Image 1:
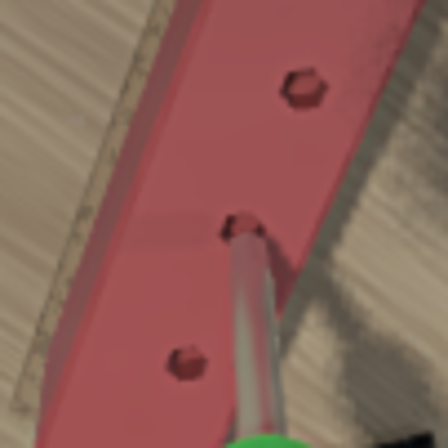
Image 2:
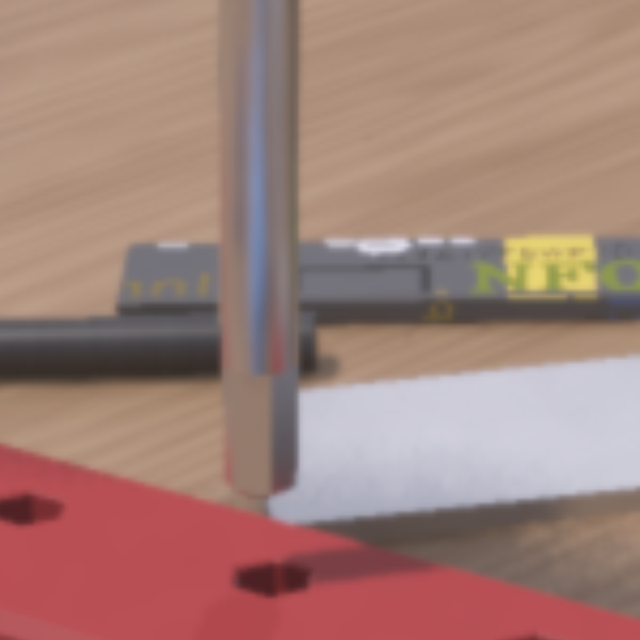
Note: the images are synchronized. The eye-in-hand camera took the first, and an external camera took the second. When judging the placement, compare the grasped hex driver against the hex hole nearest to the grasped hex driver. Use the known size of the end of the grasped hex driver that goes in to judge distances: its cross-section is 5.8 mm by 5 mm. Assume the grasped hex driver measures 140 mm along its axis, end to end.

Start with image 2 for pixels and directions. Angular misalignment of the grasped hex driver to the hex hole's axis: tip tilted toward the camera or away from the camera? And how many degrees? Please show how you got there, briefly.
If it were straight, the grasped hex driver would be seen about 67° from end-on
It's seen about 66° from end-on
Its tail end leans 67 - 66 = 1° toward the camera, so its tip points away from the camera
=> away, 1°
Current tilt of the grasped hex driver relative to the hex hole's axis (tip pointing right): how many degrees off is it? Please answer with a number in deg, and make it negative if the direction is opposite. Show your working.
Tip at (260, 485)
30 mm back along its center line: (259, 95)
If it were straight, that would be at (259, 95)
The difference has a component of 0.1 px right
At about 13.99 px/mm, that's 0.1 / 13.99 = 0.0 mm
Its tail end leans asin(0.0 / 30) = 0° that way
=> 0
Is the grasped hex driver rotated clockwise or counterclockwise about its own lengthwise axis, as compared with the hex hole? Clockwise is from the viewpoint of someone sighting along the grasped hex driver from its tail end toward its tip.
counterclockwise
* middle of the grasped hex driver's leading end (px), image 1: (247, 248)
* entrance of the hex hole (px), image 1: (242, 233)
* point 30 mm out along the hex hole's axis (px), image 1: (250, 328)
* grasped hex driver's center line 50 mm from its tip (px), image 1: (263, 433)
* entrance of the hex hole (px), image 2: (272, 577)
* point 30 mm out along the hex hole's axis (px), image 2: (271, 198)
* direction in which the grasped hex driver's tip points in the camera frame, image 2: [-0.01, 0.84, 0.54]
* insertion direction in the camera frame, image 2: [-0.01, 0.84, 0.54]
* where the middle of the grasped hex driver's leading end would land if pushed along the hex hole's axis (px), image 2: (260, 574)
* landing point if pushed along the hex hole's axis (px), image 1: (245, 226)
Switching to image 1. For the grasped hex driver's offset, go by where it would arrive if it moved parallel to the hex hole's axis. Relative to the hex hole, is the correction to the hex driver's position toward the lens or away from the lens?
Away from the lens
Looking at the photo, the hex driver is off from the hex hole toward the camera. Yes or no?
Yes
